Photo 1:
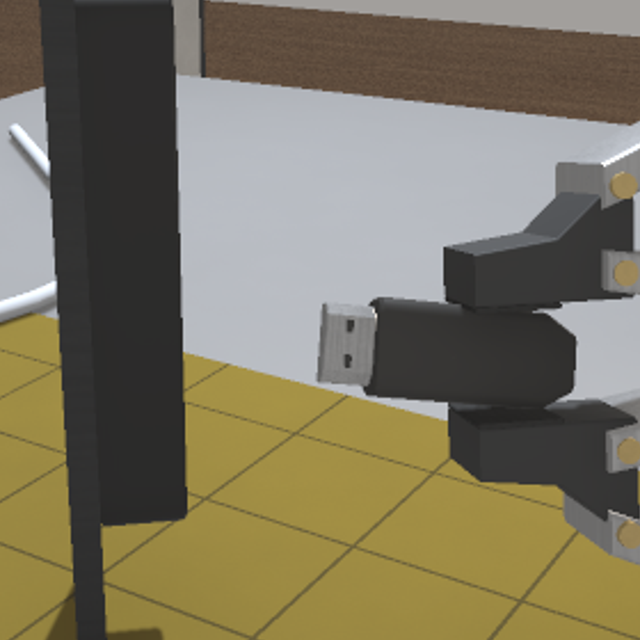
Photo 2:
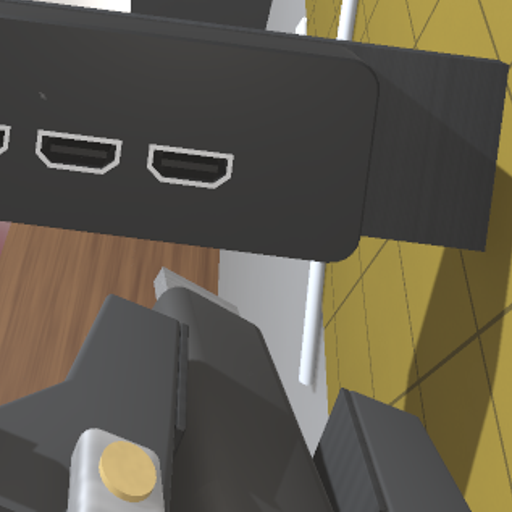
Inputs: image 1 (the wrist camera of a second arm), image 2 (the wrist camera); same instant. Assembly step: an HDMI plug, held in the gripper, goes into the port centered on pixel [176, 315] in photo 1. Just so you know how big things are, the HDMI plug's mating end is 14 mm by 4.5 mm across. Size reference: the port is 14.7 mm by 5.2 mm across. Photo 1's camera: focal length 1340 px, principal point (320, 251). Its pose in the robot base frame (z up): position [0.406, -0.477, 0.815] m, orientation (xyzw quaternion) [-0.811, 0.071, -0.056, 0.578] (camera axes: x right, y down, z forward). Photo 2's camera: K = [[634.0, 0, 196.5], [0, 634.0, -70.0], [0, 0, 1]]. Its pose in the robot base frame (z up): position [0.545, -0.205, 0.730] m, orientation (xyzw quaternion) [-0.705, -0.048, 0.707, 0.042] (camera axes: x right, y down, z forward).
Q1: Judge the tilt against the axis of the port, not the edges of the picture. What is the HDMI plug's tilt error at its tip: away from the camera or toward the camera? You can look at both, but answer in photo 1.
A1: The tip is off by 4.0° toward the camera.
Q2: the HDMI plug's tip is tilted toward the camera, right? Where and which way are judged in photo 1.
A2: yes
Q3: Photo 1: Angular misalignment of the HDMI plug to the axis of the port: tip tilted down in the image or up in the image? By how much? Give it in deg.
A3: 8.5° up
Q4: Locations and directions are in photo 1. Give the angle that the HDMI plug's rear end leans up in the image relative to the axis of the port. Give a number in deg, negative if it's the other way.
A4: -8.5
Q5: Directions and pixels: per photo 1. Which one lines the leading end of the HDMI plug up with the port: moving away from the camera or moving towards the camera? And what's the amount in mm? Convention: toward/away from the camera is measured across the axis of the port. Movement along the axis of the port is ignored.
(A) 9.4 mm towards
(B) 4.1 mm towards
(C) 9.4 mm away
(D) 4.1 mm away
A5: C
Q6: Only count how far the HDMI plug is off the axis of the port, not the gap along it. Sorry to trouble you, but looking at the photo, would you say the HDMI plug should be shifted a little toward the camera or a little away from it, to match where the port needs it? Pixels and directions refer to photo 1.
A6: away
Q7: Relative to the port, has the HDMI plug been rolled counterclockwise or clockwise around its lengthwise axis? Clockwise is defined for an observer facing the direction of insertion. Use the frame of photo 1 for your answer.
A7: clockwise
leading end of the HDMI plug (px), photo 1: (322, 341)
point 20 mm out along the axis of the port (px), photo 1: (286, 308)
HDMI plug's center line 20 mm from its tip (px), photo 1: (430, 351)
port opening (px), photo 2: (189, 167)
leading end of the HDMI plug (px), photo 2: (192, 298)
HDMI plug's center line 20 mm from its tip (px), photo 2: (216, 392)
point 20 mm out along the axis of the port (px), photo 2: (187, 213)
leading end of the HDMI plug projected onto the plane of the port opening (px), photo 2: (193, 224)
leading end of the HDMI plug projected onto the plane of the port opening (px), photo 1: (181, 350)
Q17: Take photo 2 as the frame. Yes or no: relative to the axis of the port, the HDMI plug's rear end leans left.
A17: no
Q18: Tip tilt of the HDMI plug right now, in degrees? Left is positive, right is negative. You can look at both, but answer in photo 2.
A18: +9.3°
